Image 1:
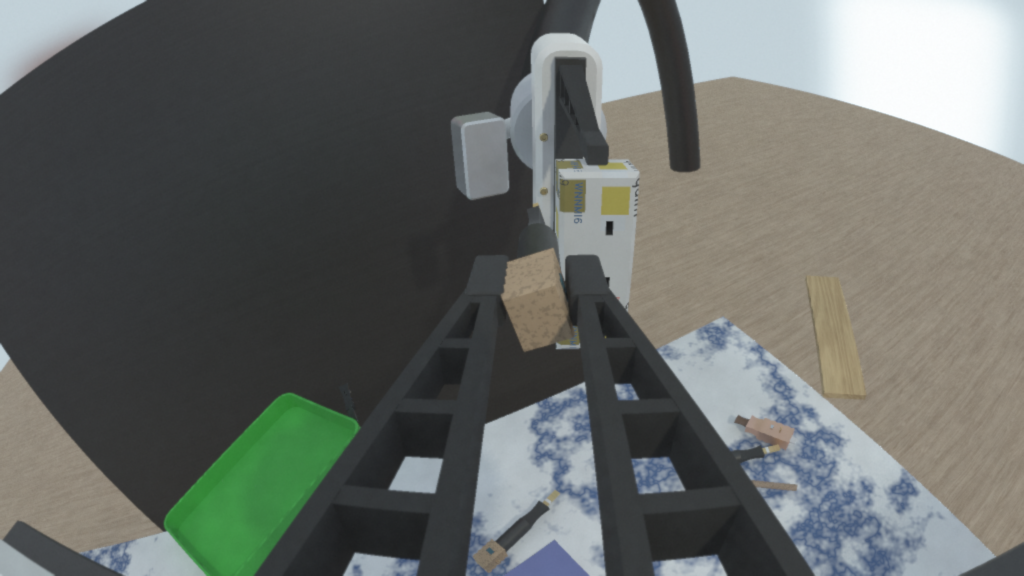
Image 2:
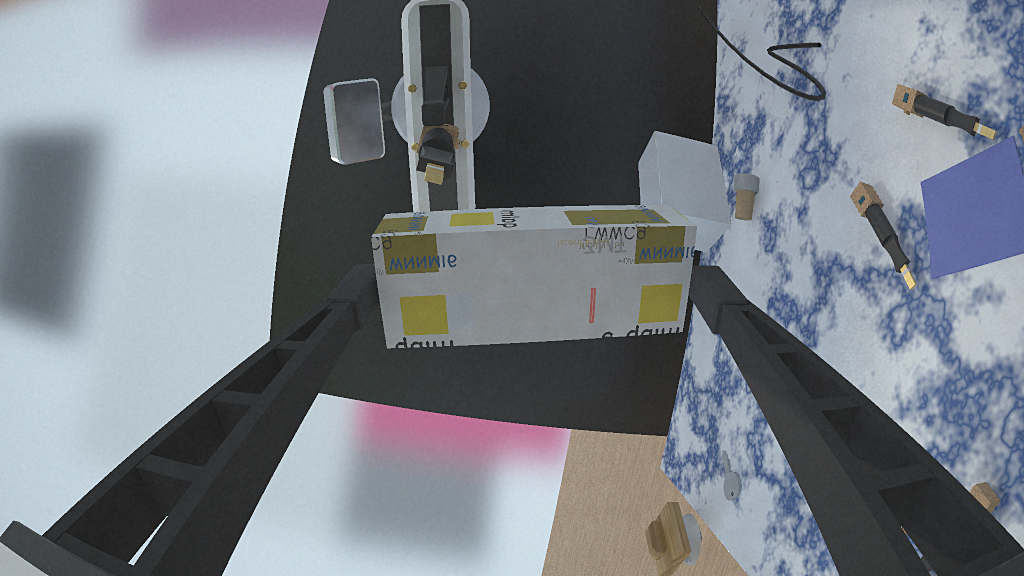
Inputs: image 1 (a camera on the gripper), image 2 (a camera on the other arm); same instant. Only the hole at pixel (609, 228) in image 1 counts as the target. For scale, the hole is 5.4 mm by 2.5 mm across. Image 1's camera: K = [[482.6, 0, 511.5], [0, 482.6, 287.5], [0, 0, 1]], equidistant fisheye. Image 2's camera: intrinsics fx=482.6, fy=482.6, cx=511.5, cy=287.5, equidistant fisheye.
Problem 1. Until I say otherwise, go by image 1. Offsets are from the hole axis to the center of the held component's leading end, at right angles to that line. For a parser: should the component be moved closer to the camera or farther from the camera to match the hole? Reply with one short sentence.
It should be moved farther from the camera.

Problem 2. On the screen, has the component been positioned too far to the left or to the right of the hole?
It has been positioned too far to the left.

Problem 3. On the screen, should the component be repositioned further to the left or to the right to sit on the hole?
It should be repositioned further to the right.

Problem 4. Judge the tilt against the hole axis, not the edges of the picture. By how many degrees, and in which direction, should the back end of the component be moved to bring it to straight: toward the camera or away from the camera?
4°, away from the camera

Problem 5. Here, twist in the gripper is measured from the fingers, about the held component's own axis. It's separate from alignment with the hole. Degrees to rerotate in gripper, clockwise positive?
+18°

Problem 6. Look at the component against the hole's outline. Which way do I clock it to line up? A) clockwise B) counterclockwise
A

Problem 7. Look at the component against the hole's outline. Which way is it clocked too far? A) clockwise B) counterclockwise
B

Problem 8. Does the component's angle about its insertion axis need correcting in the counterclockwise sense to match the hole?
No.
